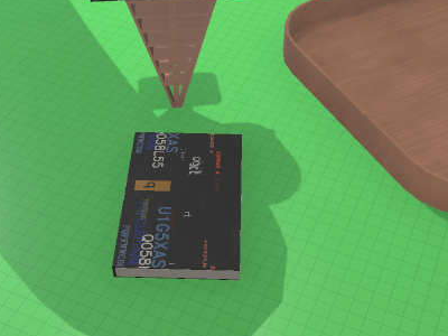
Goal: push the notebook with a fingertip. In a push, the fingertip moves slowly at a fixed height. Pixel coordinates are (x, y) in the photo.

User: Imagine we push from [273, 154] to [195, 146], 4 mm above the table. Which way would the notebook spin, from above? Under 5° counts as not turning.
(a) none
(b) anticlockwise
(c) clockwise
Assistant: b

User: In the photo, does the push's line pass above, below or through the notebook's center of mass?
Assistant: Above it

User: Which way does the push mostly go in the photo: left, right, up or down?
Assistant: left
